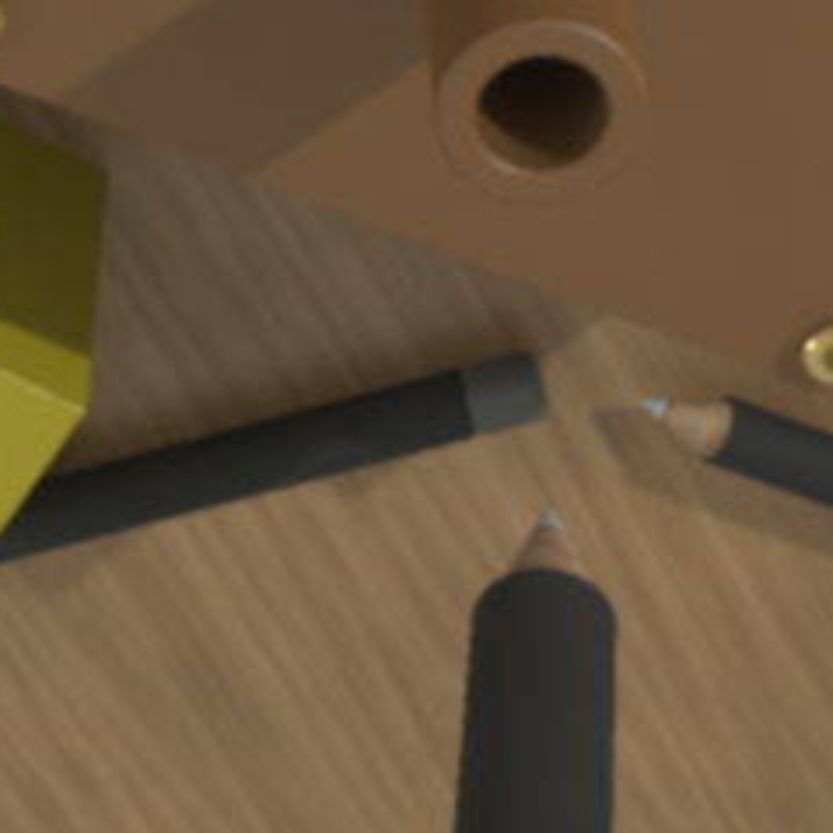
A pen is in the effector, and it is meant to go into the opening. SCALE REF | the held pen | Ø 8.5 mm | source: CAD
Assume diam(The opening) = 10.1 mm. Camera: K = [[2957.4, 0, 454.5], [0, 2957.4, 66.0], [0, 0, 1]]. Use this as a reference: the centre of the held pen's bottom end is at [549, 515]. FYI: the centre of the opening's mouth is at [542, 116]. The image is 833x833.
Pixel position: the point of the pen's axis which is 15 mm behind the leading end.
[541, 679]
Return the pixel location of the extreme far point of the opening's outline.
[549, 172]
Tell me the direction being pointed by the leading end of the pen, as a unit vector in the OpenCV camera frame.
[0.06, -0.49, 0.87]
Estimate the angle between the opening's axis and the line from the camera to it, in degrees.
31
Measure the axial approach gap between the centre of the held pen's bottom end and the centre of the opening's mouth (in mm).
47.1
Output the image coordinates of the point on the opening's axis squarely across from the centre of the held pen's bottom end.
[601, 507]
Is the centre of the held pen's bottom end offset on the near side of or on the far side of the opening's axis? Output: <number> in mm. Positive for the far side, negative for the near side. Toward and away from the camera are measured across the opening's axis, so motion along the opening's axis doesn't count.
0.1
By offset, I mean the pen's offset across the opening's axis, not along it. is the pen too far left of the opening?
yes
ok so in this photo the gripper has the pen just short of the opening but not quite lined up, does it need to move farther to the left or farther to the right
farther to the right
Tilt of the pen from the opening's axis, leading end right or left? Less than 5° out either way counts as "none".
right
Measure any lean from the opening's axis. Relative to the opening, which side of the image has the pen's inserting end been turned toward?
Right
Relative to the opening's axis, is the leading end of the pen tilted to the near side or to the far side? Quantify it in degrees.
1° to the far side
